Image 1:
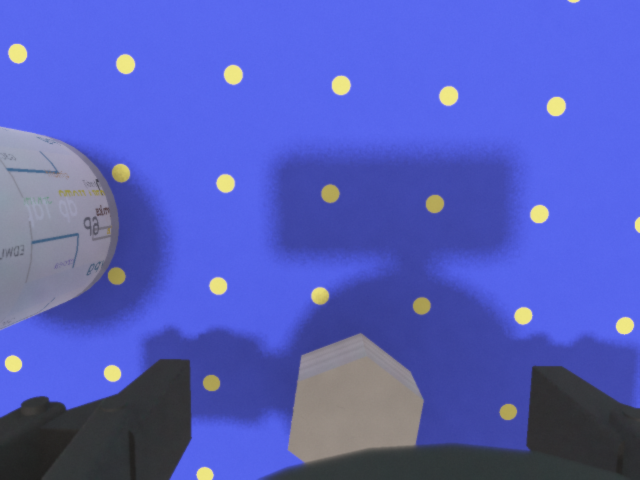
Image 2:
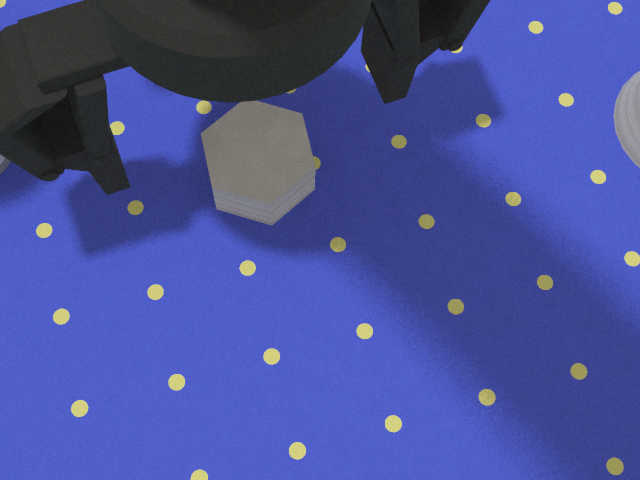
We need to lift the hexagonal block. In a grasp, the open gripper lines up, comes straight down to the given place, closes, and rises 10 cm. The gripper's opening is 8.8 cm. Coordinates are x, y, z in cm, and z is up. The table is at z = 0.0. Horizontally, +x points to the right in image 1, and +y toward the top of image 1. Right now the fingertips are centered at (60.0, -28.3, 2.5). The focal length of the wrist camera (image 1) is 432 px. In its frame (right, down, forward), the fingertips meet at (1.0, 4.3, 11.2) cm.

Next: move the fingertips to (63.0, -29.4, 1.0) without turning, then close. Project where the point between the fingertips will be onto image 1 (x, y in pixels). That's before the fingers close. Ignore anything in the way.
(455, 414)

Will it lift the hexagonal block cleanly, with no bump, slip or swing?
No.
